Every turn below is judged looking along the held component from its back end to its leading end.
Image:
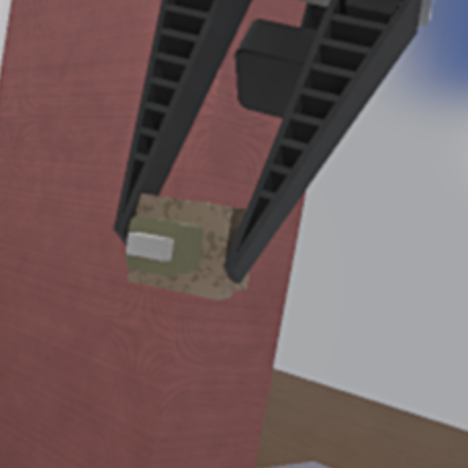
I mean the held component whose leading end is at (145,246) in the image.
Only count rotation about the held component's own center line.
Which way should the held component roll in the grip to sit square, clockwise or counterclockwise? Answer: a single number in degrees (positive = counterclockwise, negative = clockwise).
8

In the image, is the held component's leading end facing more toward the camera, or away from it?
toward
